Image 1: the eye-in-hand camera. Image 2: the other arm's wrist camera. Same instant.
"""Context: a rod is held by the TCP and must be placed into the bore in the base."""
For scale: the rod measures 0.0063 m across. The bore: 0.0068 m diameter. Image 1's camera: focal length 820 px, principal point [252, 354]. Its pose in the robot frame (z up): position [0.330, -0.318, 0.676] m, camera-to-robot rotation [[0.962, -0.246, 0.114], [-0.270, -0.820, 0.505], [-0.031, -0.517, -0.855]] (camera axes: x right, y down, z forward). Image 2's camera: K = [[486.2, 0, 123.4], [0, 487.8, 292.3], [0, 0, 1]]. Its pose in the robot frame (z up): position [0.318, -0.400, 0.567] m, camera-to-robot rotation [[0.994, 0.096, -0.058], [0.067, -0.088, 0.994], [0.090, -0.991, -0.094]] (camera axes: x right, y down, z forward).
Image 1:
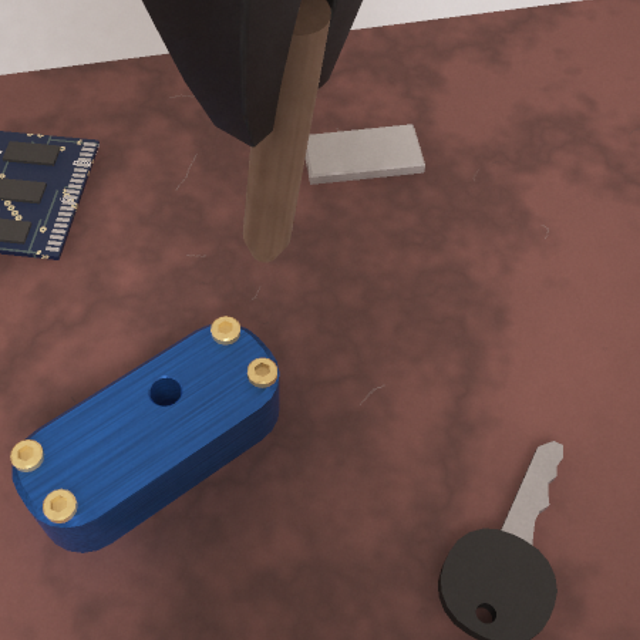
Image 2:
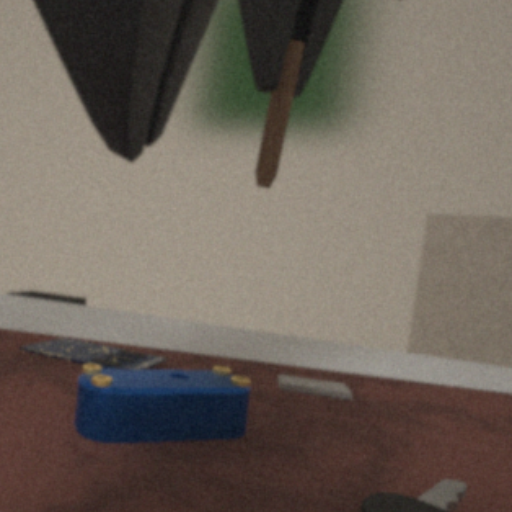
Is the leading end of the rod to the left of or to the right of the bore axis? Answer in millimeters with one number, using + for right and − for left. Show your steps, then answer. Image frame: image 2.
Tip at [263, 187], bore at [179, 376]
Gap along the axis ≈ 64.6 mm
Pushed straight in, it lands at [238, 398]
Its miss has a component of 61.3 px right
Scale that way ≈ 3.08 px/mm
Offset = 61.3 / 3.08 = 19.9 mm
Answer: 19.9
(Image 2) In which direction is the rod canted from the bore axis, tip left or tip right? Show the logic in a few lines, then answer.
Tip at [263, 187]
30 mm back along its center line: [285, 80]
If it were straight, that would be at [275, 82]
The difference has a component of 8.7 px right
At about 3.59 px/mm, that's 8.7 / 3.59 = 2.4 mm
Its upper end leans asin(2.4 / 30) = 5° that way, so its tip points left
Answer: Left
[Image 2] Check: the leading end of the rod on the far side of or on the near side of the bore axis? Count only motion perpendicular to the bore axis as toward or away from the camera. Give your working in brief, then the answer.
Image 2: tip at [263, 187], bore at [179, 376]
Image 1: tip at [264, 250], bore at [165, 391]
Let g be the gap along the axis, d the offset away from image 2's camera, and s the offset to the right in image 2
s ≈ 19.9 mm
In image 2 it looks 58.1 mm out along the axis: 0.97 g + 0.25 d - 0.01 s = 58.1
In image 1 it looks 15.0 mm out along the axis: 0.49 g + 0.86 d - 0.11 s = 15.0
Solving: g = 64.4 mm, d = -16.7 mm
Answer: Near side
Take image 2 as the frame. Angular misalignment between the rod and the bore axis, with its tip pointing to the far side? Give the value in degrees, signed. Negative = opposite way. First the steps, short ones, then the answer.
If it were straight, the rod would be seen about 98° from end-on
It's seen about 93° from end-on
Its upper end leans 98 - 93 = 5° to the near side, so its tip points to the far side
Answer: 5
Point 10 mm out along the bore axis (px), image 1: [159, 367]
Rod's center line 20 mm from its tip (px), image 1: [277, 152]
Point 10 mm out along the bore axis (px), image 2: [182, 348]
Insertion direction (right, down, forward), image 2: [-0.09, 0.99, 0.09]
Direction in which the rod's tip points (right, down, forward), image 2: [-0.15, 0.97, 0.20]
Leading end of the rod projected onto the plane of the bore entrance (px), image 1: [270, 449]
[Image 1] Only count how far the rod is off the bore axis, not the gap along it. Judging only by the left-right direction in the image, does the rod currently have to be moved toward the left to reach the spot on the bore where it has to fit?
Yes
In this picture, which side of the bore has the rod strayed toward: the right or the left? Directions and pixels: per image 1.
It has strayed toward the right.
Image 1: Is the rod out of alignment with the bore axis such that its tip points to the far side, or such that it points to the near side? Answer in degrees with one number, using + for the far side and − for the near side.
5
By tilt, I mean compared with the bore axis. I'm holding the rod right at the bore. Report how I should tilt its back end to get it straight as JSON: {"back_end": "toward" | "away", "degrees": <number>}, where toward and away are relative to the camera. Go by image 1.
{"back_end": "away", "degrees": 5}
